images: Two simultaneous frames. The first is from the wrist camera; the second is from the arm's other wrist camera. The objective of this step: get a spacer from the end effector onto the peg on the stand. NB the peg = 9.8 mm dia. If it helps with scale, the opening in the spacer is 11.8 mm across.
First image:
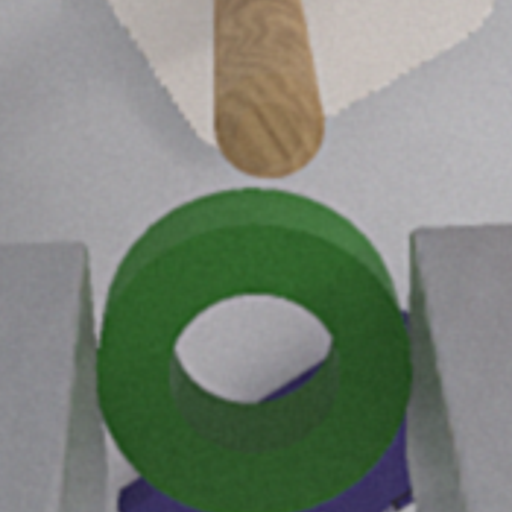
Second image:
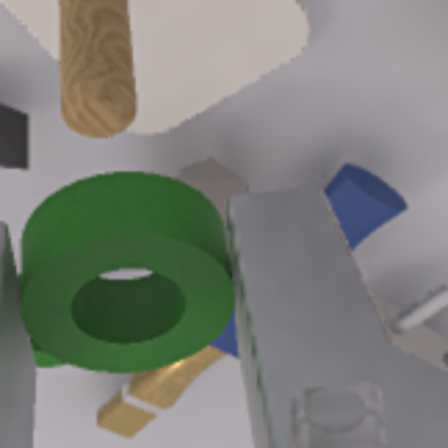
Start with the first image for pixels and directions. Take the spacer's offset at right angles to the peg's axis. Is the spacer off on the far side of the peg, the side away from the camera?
Yes

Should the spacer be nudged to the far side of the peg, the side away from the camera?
No

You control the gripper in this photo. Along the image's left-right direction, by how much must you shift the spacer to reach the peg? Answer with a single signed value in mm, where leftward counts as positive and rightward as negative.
-2.6 mm

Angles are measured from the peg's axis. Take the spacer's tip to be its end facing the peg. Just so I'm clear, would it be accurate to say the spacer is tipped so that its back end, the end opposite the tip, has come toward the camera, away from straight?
Yes

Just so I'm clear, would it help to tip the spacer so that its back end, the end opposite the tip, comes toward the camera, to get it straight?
No
